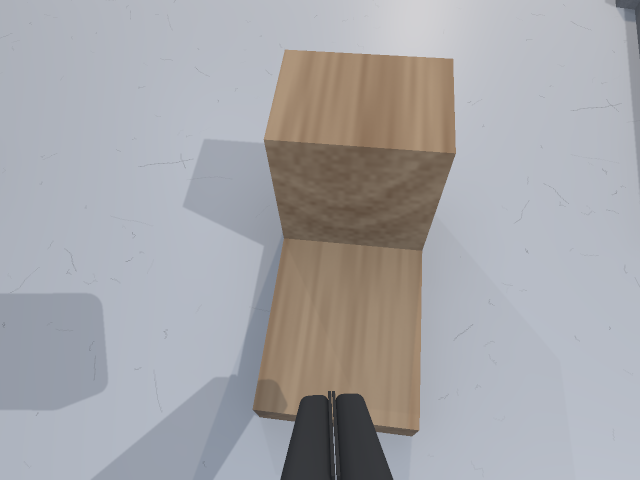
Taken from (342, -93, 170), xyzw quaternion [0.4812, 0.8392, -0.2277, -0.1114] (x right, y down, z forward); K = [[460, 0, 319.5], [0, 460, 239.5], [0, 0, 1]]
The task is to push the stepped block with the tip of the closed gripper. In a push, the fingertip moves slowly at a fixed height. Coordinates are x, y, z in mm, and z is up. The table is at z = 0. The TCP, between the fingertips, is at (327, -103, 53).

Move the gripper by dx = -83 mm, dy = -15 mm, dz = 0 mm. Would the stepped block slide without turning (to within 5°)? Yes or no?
No

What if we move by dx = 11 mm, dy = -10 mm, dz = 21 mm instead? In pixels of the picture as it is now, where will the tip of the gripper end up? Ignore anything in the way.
(260, 413)

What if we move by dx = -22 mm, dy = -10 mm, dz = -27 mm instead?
(340, 343)

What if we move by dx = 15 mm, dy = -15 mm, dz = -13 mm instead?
(254, 436)

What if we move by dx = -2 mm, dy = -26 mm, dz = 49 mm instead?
(198, 264)

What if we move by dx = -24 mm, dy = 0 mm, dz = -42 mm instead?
(369, 365)
